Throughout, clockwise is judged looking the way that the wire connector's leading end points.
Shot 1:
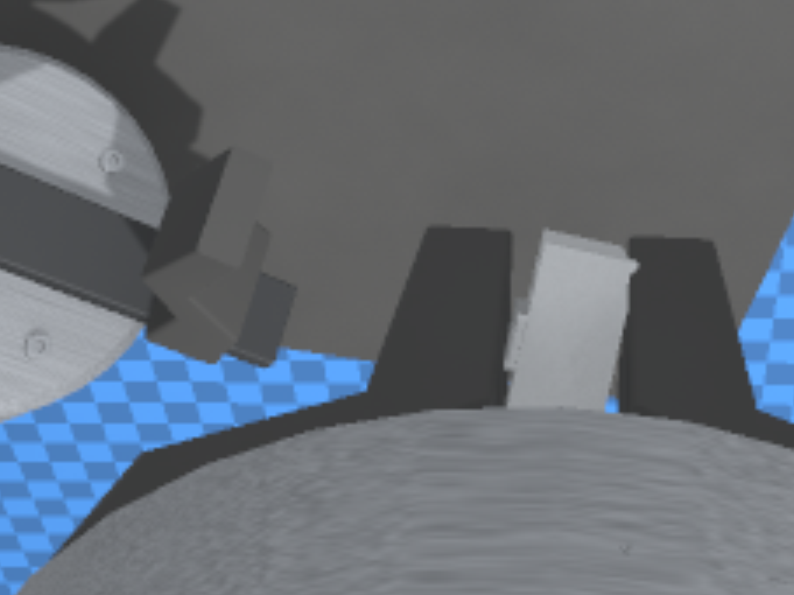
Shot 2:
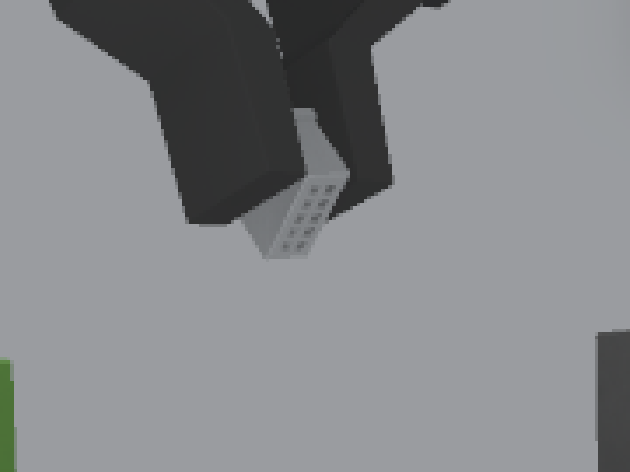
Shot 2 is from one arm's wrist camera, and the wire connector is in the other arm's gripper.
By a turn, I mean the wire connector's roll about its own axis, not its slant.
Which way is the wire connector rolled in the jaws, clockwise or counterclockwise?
clockwise
